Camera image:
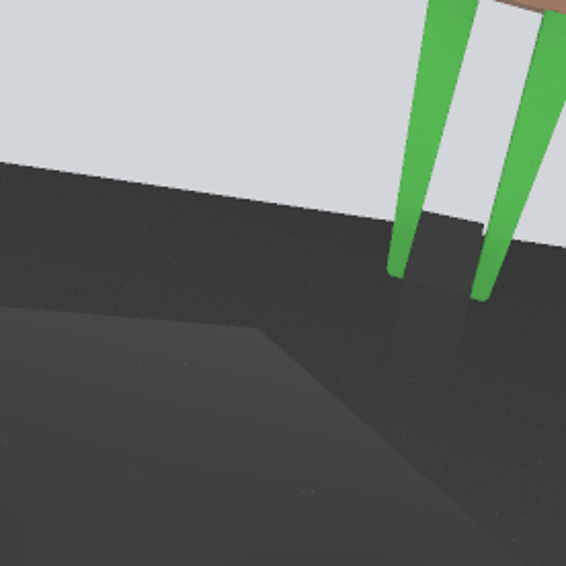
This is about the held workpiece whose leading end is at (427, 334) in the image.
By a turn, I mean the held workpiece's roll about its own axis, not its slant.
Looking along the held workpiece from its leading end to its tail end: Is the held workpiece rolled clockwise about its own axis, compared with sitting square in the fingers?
no
